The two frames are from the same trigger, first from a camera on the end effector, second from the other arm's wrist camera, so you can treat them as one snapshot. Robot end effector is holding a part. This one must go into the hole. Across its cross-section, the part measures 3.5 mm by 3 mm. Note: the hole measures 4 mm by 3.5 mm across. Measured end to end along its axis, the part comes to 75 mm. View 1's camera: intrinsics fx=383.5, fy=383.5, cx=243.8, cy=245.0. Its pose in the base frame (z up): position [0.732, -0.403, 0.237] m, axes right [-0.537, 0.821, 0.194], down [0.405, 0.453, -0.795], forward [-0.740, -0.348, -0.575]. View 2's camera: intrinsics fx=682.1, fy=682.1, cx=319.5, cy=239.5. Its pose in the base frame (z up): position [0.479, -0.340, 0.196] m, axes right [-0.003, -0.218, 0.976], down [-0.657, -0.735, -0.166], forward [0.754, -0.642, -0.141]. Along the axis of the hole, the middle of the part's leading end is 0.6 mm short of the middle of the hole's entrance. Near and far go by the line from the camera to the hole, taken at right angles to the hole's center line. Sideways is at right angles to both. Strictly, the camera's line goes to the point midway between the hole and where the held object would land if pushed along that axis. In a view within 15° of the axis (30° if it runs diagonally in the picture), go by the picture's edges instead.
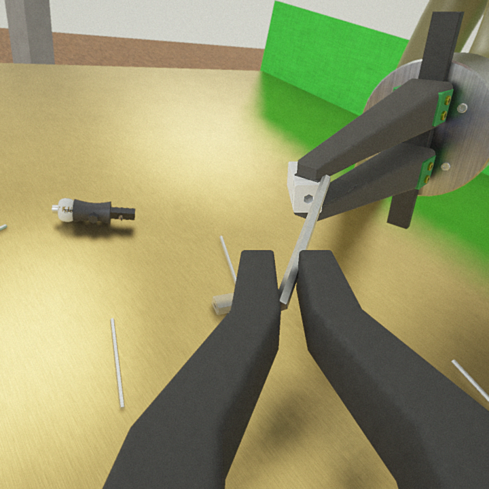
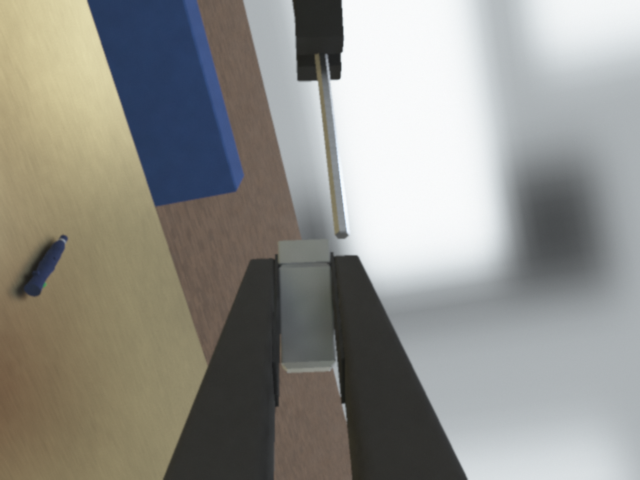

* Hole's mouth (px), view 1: x=308, y=199
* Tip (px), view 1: x=326, y=178
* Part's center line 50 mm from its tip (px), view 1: x=301, y=247
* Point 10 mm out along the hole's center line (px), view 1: x=312, y=210
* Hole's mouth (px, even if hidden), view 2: x=303, y=246
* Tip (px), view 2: x=342, y=235
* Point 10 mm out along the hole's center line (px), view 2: x=302, y=206
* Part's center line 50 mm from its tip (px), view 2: x=324, y=83
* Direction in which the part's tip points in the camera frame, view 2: [0.08, 0.82, -0.56]
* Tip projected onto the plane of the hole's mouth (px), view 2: x=342, y=238
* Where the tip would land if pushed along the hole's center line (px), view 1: x=326, y=178
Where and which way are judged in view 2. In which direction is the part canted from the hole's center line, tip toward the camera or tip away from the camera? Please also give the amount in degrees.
Toward, 18°
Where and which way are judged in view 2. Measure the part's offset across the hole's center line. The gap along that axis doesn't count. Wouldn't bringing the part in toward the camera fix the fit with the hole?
No
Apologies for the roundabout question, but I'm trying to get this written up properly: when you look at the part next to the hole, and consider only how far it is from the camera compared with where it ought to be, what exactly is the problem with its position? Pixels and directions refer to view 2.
It's too close to the camera
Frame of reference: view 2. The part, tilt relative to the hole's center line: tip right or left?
Right
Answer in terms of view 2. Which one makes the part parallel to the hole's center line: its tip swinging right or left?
Left
